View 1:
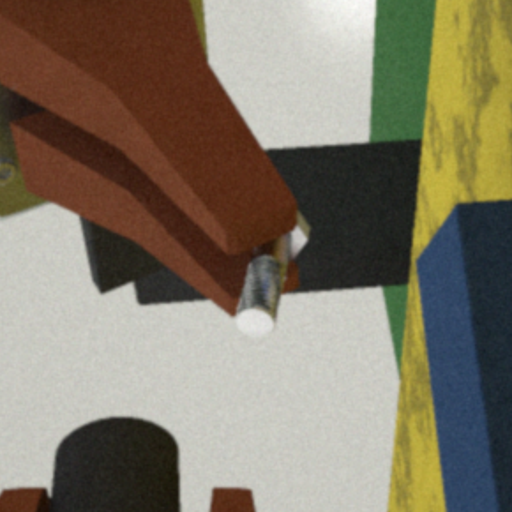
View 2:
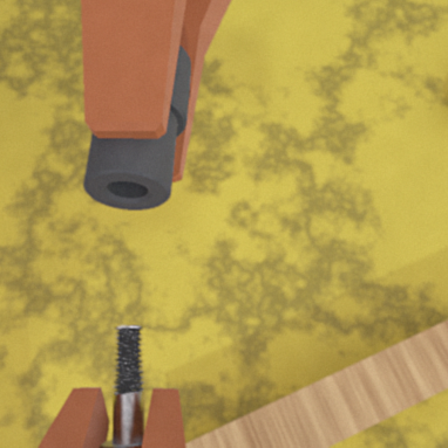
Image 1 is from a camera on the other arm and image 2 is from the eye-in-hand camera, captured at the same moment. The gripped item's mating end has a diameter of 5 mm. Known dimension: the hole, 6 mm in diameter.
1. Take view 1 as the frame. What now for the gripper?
Tilt the gripped item's tail end 15° to the left and 3° toward the viewer, pivoting on its tip. Shift the gripped item 16.0 mm to the left and 1.8 mm away from the viewer. Then slide it straight in.
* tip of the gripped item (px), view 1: (255, 323)
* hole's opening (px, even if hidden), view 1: (117, 453)
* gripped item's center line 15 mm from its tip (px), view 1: (273, 246)
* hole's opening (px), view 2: (127, 192)
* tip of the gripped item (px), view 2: (129, 325)
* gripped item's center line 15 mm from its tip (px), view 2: (128, 428)
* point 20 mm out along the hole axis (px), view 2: (109, 328)
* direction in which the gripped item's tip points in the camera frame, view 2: [-0.05, -0.96, 0.26]
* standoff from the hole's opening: 15.3 mm
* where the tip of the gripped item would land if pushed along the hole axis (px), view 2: (139, 236)
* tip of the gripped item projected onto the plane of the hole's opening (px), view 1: (268, 427)
